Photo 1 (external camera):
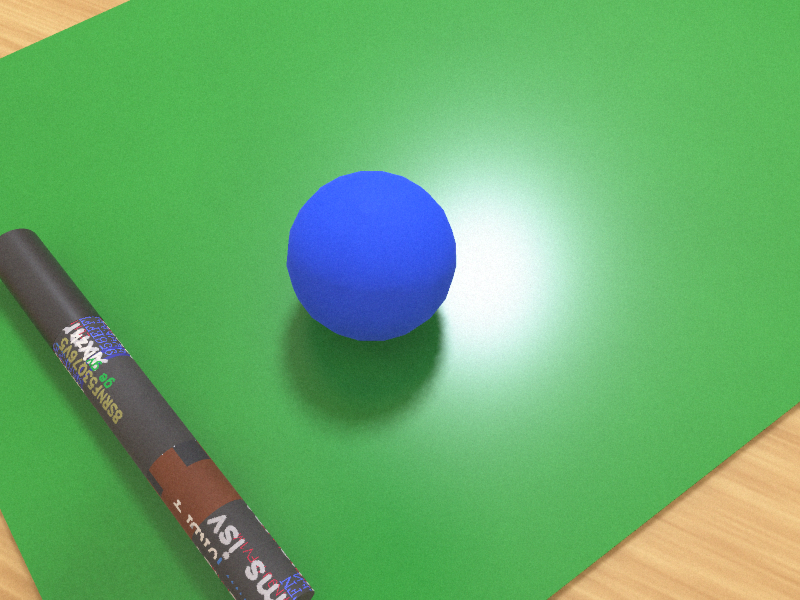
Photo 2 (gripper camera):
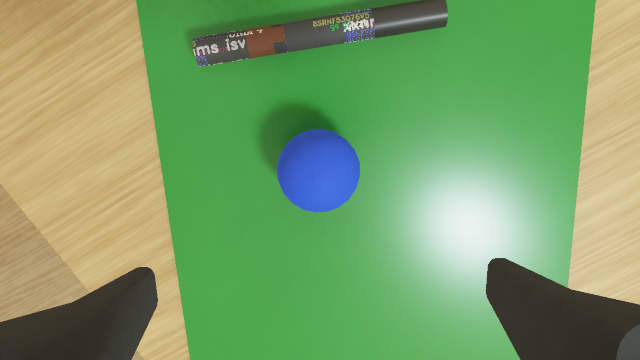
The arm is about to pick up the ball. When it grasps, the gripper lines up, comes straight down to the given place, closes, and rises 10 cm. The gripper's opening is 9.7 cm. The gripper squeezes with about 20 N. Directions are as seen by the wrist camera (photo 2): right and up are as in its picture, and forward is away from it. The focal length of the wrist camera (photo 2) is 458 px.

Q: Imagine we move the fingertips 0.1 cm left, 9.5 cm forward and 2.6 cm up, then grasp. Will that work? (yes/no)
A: no

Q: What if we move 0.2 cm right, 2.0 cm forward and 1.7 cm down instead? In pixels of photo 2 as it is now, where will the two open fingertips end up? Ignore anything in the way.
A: (184, 323) and (472, 315)

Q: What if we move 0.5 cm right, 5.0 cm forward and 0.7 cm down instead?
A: (212, 276) and (453, 269)

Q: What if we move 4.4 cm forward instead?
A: (196, 260) and (445, 254)

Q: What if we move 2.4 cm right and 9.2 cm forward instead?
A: (272, 243) and (468, 238)

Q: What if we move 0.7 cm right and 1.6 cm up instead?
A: (179, 230) and (510, 222)
